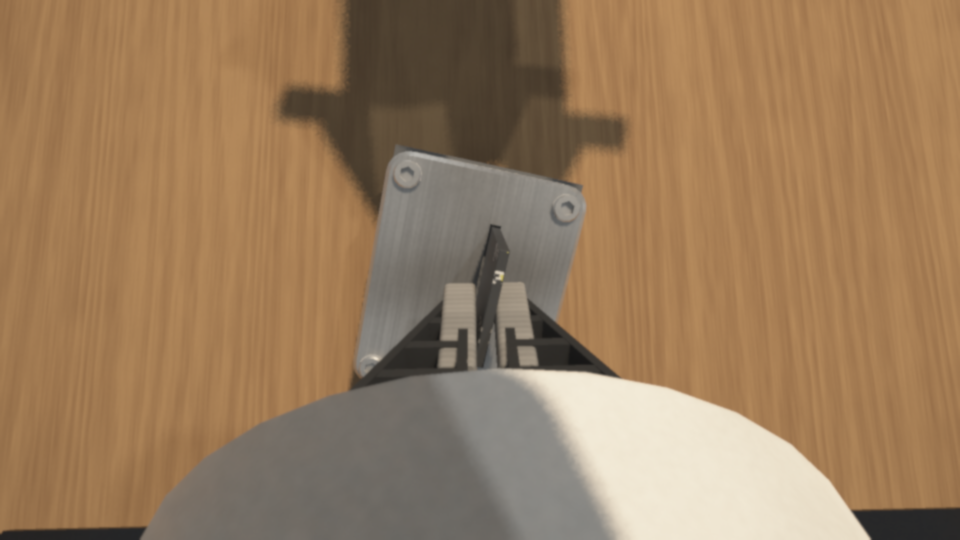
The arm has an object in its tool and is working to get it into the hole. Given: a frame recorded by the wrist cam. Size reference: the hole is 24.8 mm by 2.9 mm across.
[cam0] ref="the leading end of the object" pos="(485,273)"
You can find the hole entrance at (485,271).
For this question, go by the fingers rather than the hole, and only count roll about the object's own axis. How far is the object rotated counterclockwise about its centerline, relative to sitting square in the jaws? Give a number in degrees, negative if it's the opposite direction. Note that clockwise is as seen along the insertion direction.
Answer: -13

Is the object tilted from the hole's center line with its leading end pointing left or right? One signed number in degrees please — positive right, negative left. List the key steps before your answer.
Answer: Leading end at (485,273)
30 mm back along its center line: (490,307)
If it were straight, that would be at (490,307)
The difference has a component of 0.0 px right
At about 5.08 px/mm, that's 0.0 / 5.08 = 0.0 mm
Its back end leans asin(0.0 / 30) = 0° that way
Final answer: 0

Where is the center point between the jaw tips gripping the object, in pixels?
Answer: (484,302)

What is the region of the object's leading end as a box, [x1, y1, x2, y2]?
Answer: [472, 226, 500, 319]

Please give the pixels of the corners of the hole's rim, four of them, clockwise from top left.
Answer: (490,223), (501,226), (480,318), (470,315)

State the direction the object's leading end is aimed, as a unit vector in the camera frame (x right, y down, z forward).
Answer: [-0.02, -0.21, 0.98]

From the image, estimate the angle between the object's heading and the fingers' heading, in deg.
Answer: 18 deg

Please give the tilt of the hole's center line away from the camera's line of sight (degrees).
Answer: 13 deg

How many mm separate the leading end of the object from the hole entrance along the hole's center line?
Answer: Hard to tell from nearly end-on: probably 0 to 6 mm. A side view would help.

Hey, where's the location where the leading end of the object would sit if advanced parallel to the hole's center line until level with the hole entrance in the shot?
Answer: (485,271)
